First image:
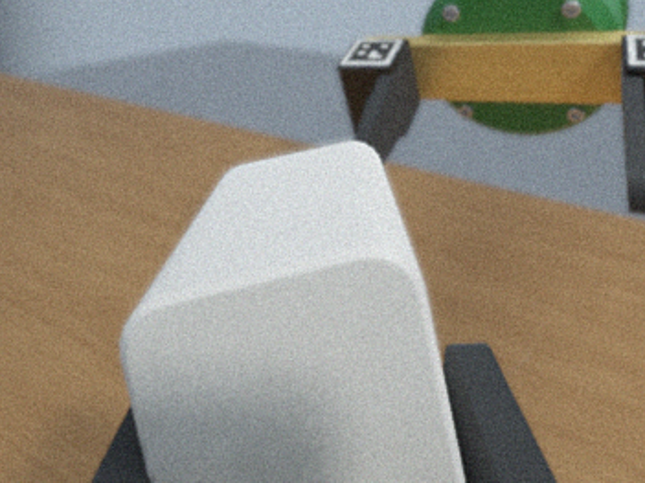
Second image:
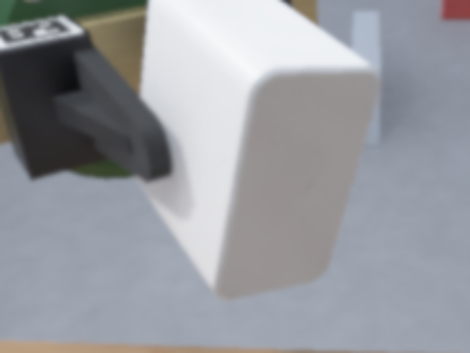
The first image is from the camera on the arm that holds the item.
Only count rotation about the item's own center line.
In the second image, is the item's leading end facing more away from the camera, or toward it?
Toward

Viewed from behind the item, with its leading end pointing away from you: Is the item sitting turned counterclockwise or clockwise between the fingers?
Counterclockwise
